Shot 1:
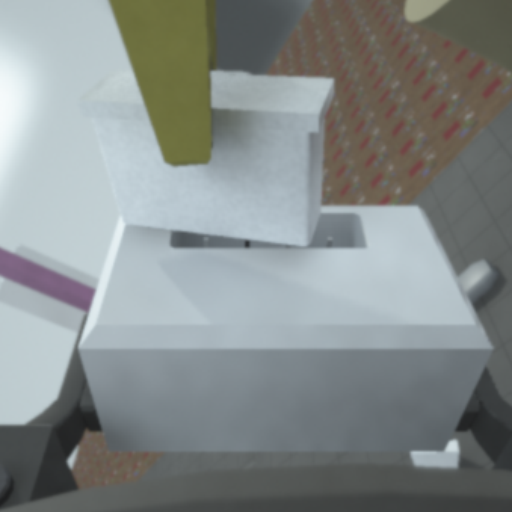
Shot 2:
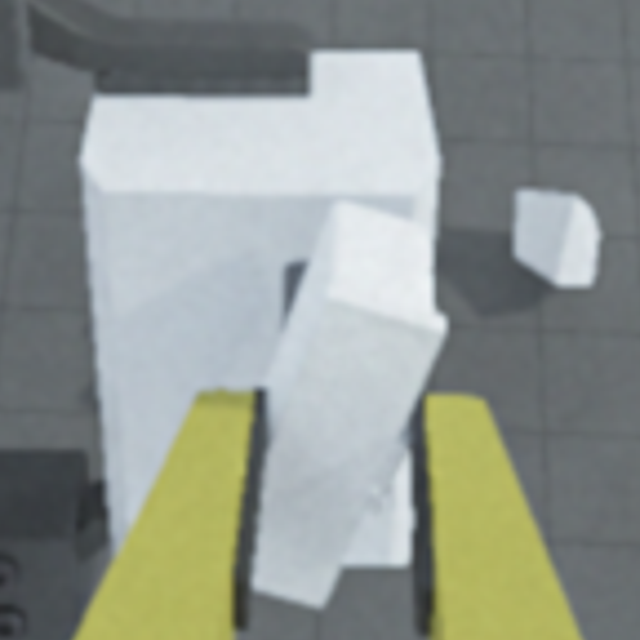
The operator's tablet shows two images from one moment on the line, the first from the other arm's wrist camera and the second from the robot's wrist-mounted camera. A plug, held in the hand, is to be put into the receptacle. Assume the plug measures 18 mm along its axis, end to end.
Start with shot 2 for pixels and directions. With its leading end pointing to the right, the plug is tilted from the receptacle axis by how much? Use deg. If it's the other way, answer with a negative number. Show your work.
Leading end at [331, 340]
10 mm back along its center line: [328, 404]
If it were straight, that would be at [335, 412]
The difference has a component of 6.8 px to the left
At about 12.06 px/mm, that's 6.8 / 12.06 = 0.6 mm
Its tail end leans asin(0.6 / 10) = 3° that way, so its leading end points to the right
=> 3
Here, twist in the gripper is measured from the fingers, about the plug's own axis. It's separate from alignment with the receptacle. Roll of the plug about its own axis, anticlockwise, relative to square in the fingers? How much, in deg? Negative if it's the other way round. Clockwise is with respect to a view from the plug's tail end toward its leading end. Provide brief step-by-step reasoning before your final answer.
Across its leading end, its midline runs from [285, 326] to [376, 354]
Square in the fingers, that would run from [283, 338] to [379, 342]
So it's rolled about 17° clockwise
=> -17
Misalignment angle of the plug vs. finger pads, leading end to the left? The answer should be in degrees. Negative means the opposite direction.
0
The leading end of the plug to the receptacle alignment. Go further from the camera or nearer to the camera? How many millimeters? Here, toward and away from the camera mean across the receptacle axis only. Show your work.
Shot 2: leading end at [331, 340], receptacle at [331, 385]
Shot 1: leading end at [220, 217], receptacle at [268, 229]
Let g be the gap along the axis, d the offset away from shot 2's camera, and s the offset to the right in shot 2
s ≈ 0.2 mm
In shot 2 it looks -4.0 mm out along the axis: 0.62 g + 0.78 d = -4.0
In shot 1 it looks -6.8 mm across the axis (right is positive): 0.99 d - 0.14 s = -6.8
Solving: g = 2.2 mm, d = -6.8 mm
=> 6.8 mm further
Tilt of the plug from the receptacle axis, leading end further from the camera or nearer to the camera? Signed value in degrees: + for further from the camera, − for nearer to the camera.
5
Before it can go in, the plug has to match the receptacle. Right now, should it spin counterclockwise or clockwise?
counterclockwise
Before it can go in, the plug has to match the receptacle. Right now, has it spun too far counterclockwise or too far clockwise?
clockwise
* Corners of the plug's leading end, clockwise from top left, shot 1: [145, 191], [321, 210], [309, 248], [121, 224]
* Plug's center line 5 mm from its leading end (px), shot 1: [216, 186]
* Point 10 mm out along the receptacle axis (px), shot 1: [271, 165]
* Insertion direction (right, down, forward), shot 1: [0.00, 0.74, 0.67]
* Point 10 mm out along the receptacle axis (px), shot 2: [335, 457]
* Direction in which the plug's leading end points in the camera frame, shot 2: [0.05, -0.49, 0.87]
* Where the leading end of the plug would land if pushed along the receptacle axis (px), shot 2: [330, 325]
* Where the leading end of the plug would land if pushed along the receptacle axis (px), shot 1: [220, 230]
